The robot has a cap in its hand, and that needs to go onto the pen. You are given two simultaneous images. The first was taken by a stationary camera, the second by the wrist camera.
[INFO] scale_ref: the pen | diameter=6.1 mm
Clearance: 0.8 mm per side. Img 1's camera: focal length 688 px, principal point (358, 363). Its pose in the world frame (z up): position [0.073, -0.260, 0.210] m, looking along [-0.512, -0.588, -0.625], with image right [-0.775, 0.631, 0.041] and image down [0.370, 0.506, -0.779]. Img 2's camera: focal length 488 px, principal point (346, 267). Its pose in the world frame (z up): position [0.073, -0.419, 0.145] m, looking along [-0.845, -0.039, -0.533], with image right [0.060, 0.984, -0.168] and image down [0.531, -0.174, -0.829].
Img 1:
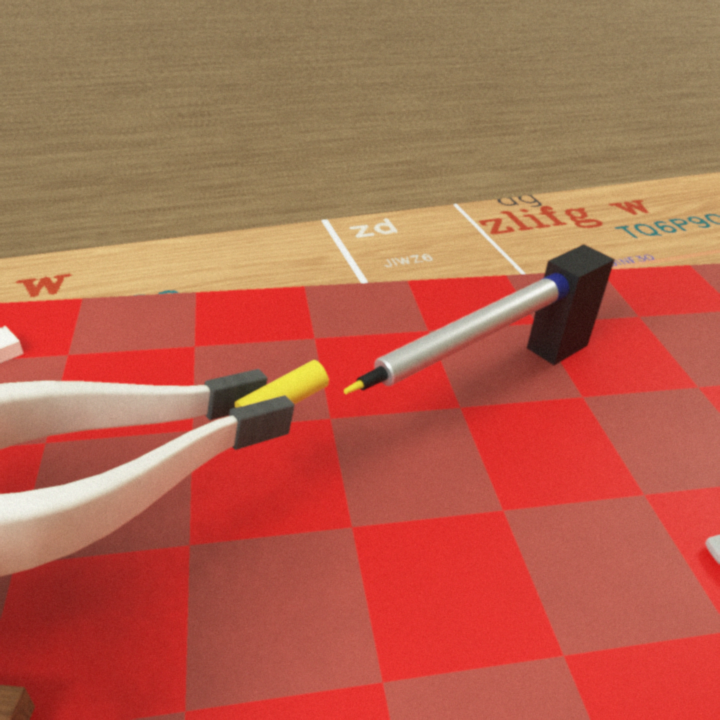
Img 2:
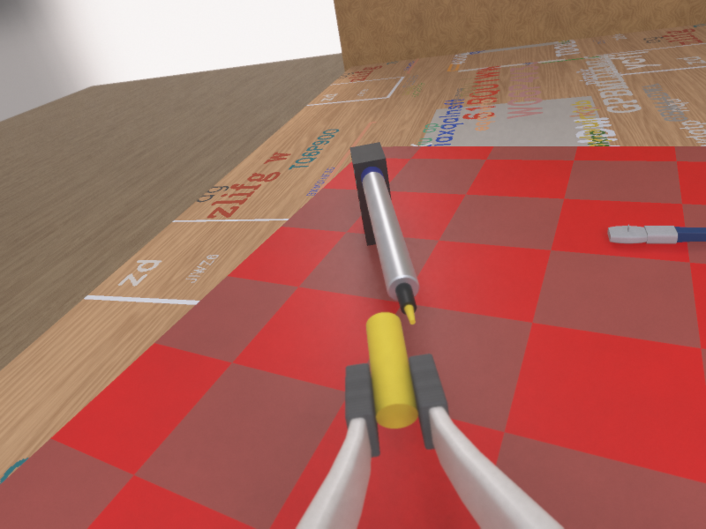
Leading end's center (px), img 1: (320, 373)
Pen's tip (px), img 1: (345, 391)
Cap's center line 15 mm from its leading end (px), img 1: (286, 391)
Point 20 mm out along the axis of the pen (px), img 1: (301, 413)
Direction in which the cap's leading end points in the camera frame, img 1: [0.79, -0.44, 0.42]
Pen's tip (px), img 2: (412, 322)
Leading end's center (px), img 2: (383, 324)
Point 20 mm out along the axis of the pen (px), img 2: (424, 365)
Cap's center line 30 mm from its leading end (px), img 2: (395, 405)
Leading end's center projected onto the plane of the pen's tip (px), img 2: (381, 315)
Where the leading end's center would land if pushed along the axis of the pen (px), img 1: (329, 368)

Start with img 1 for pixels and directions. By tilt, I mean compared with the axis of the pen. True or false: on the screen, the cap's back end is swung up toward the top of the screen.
False

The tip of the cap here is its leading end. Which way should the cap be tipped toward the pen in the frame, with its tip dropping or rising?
dropping

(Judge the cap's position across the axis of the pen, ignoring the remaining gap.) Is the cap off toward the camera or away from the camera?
away from the camera

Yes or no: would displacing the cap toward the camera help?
Yes

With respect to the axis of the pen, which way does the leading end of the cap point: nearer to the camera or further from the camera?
Nearer

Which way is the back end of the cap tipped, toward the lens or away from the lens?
Away from the lens

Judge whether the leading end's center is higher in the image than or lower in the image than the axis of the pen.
Higher

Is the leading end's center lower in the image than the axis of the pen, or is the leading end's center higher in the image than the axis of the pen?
Higher

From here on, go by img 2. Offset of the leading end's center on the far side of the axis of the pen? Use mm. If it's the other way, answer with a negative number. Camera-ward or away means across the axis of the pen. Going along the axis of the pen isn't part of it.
-5.4

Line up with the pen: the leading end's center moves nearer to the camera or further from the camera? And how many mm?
Further, 5.4 mm

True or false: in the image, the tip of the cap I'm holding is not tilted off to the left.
True

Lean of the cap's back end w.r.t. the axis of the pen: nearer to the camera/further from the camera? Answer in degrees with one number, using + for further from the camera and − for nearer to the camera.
6

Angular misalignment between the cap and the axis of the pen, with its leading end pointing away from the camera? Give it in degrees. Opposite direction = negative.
-6
